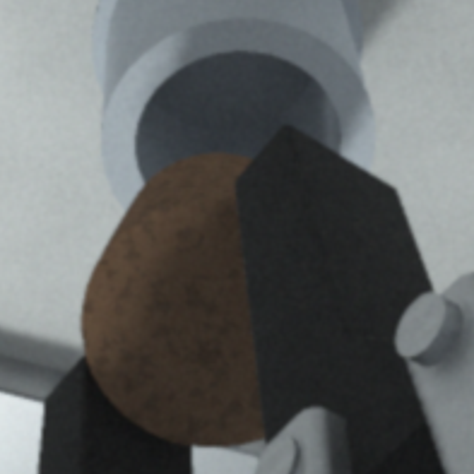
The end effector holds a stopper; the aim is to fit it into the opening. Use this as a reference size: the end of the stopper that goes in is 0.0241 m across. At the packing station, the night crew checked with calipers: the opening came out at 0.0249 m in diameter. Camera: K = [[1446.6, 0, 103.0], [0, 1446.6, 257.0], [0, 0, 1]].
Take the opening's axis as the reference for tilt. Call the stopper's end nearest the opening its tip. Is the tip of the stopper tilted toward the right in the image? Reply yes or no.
yes
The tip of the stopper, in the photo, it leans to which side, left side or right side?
right
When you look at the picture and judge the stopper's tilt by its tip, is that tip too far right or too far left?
The tip is too far right.
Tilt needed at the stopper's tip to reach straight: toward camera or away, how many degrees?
Toward, 16°
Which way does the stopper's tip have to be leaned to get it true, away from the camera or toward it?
Toward
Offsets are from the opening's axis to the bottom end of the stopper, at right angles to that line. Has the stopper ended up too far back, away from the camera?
Yes
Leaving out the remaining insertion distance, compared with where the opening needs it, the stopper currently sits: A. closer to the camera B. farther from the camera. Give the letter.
B
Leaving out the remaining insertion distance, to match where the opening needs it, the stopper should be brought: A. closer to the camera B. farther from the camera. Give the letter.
A
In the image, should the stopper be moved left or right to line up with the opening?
Right
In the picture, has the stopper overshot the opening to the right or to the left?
It has overshot to the left.
